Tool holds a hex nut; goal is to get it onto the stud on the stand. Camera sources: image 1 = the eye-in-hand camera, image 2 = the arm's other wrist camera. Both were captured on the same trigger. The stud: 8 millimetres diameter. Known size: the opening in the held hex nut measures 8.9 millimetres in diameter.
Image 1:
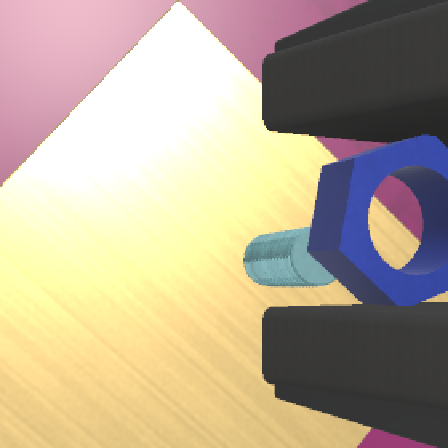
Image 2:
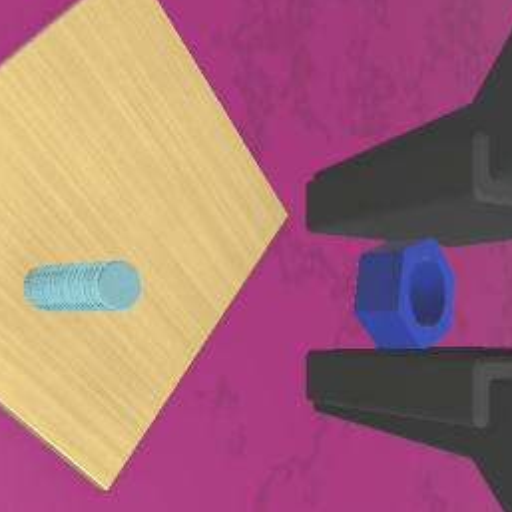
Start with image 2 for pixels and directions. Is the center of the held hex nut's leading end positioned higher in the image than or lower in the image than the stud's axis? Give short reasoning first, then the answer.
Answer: Leading end at (382, 294), stud at (121, 285)
Gap along the axis ≈ 41.0 mm
Pushed straight on, it lands at (172, 298)
Its miss has a component of 13.9 px toward the bottom of the picture
Scale that way ≈ 6.24 px/mm
Offset = 13.9 / 6.24 = 2.2 mm
Answer: Lower
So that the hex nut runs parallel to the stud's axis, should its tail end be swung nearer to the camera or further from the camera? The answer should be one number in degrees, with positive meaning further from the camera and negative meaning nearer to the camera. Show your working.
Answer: If it were straight, the hex nut would be seen about 59° from end-on
It's seen about 56° from end-on
Its tail end leans 59 - 56 = 3° nearer to the camera, so its leading end points further from the camera
Answer: 3
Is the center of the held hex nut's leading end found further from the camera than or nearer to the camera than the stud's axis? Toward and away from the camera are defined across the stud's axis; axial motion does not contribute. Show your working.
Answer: Image 2: leading end at (382, 294), stud at (121, 285)
Image 1: leading end at (378, 224), stud at (319, 256)
Let g be the gap along the axis, d the offset away from image 2's camera, and s the offset downward in image 2
s ≈ 2.2 mm
In image 2 it looks 32.7 mm out along the axis: 0.6 g + 0.8 d - 0.01 s = 32.7
In image 1 it looks 5.4 mm out along the axis: 0.36 g - 0.93 d + 0.02 s = 5.4
Solving: g = 41.0 mm, d = 10.1 mm
Answer: Further
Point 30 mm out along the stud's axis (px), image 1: (426, 247)
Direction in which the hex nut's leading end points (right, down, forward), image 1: [-0.38, 0.00, 0.92]
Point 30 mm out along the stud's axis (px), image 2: (268, 280)
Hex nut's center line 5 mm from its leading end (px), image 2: (415, 293)
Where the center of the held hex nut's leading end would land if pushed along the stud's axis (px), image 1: (243, 242)
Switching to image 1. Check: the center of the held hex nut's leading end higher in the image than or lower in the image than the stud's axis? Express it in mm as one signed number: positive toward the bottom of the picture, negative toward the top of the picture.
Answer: -2.7
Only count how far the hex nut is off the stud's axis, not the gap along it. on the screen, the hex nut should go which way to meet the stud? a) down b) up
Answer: a
